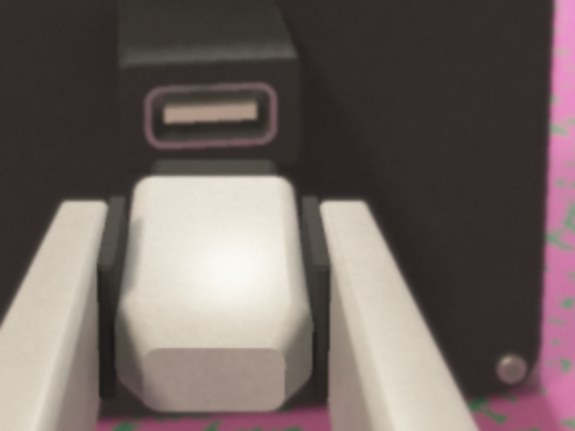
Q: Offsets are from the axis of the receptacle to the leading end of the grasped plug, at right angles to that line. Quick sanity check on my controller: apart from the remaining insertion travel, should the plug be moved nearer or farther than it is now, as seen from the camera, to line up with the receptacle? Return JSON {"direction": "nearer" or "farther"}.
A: {"direction": "nearer"}
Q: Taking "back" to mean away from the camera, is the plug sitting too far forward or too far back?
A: too far back
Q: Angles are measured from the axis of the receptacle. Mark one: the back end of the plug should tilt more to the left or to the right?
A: right
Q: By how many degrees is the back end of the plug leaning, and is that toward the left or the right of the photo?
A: 3.5°, toward the left.
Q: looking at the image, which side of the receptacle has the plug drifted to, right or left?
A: left
